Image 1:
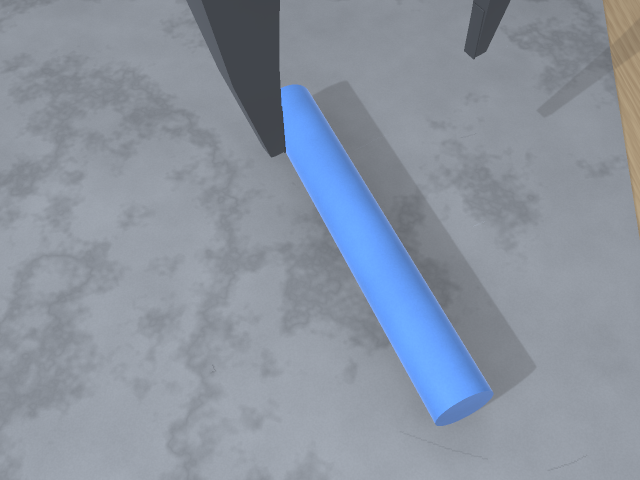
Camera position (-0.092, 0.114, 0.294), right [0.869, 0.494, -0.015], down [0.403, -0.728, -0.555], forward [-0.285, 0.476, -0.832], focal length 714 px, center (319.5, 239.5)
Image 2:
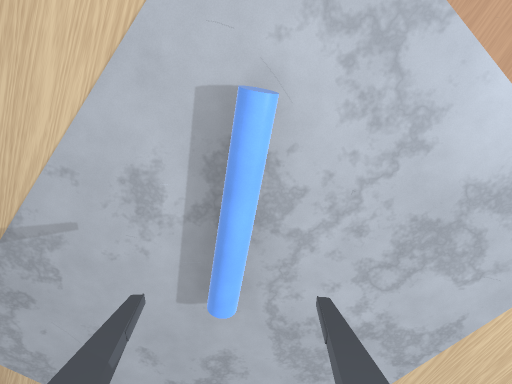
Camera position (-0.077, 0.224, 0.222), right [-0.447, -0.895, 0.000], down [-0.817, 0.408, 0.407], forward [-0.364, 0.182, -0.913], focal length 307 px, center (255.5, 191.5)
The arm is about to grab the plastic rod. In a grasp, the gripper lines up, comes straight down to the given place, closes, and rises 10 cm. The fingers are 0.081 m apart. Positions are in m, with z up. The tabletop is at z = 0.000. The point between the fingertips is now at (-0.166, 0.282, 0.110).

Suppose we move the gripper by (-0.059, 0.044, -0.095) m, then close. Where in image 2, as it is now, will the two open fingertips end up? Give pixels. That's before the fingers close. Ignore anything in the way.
(179, 282) and (274, 284)

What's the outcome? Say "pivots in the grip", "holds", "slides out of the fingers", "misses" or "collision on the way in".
holds

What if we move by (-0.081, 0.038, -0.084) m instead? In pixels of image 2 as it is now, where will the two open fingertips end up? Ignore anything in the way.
(196, 307) and (292, 309)

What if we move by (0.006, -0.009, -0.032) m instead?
(171, 244) and (316, 246)

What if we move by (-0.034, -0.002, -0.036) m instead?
(198, 293) and (329, 295)

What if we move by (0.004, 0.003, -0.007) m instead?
(139, 283) and (304, 285)

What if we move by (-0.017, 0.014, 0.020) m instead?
(125, 368) and (308, 370)

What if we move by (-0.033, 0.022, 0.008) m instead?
(140, 369) and (302, 371)

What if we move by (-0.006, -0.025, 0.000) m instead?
(197, 288) and (370, 291)

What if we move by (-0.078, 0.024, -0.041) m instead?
(201, 344) and (316, 346)
